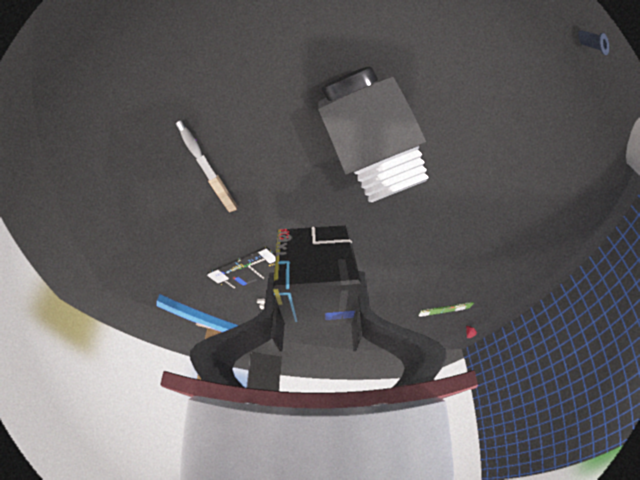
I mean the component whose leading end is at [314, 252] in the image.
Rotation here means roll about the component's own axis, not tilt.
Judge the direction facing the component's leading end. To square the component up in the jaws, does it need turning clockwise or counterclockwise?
Clockwise
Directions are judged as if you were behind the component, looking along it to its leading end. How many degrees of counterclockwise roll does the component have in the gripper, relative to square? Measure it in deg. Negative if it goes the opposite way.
-4
